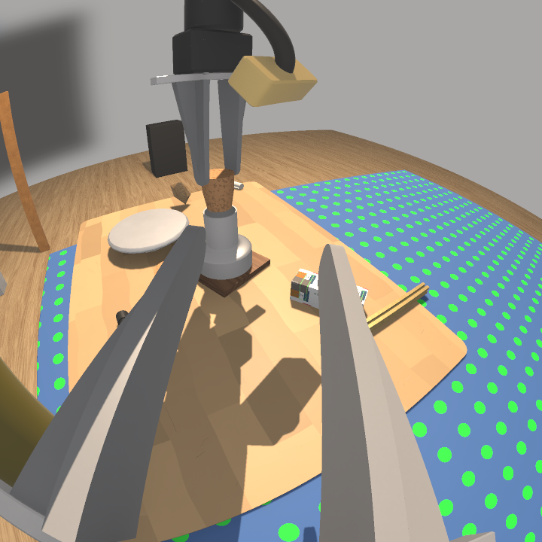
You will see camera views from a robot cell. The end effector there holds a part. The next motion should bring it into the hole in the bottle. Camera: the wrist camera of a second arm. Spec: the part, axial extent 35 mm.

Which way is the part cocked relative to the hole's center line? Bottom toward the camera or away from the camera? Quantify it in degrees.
0.0°
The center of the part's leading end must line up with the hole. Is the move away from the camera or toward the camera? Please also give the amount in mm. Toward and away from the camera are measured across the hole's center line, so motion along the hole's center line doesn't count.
Unclear from this view: somewhere between 6.0 mm toward and 5.0 mm away. A closer look or another angle would help.
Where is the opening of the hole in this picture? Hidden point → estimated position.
(219, 210)
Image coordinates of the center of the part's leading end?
(219, 207)
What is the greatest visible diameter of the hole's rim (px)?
31 px
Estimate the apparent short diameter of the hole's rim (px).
13 px
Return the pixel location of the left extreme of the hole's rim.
(204, 212)
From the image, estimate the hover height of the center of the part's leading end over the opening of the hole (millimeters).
4.0 mm
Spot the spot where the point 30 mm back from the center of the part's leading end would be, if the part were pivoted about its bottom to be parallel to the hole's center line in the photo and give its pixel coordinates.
(217, 178)
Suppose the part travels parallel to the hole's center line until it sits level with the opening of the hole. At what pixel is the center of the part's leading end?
(219, 210)
